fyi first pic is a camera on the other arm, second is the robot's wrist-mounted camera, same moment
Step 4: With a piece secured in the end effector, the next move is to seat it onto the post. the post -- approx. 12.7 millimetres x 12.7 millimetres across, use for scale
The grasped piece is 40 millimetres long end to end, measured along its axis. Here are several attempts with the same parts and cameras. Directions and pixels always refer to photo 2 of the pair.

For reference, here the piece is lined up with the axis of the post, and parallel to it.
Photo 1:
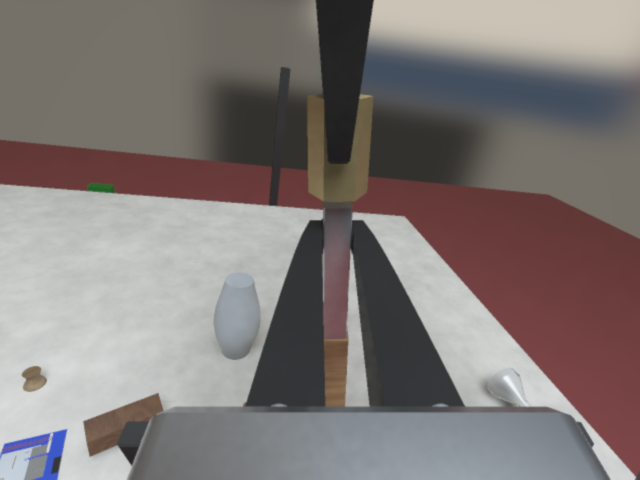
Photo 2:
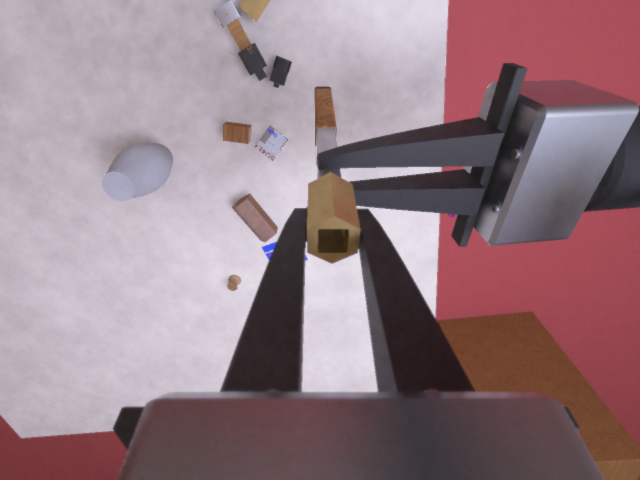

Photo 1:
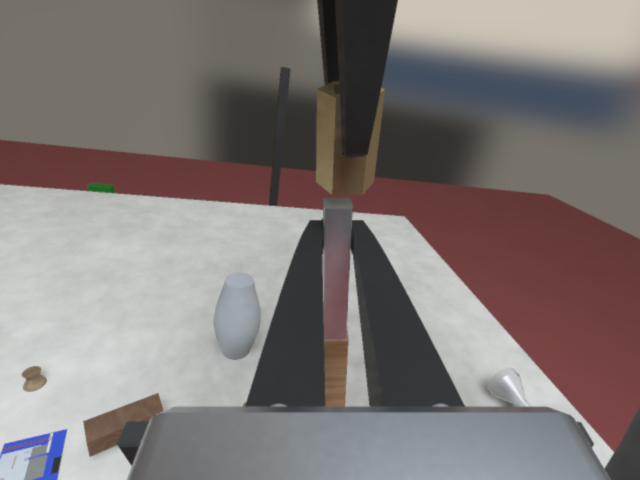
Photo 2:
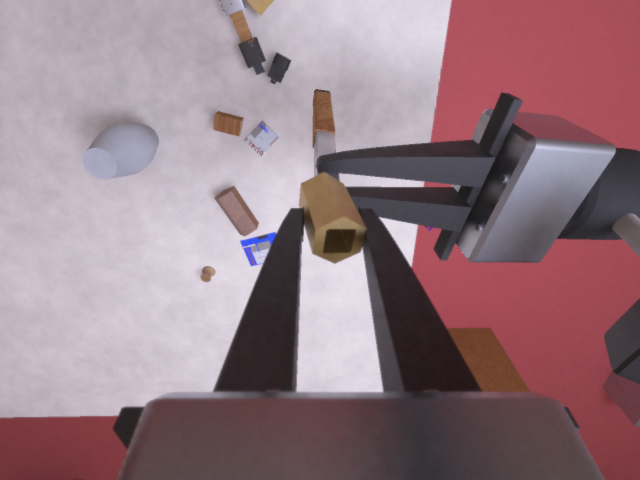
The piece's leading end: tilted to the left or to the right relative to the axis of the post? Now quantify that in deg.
10 degrees left
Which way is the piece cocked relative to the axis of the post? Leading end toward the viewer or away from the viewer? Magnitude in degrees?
1 degree toward
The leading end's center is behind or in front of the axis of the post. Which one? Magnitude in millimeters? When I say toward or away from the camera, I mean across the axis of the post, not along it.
4 mm in front
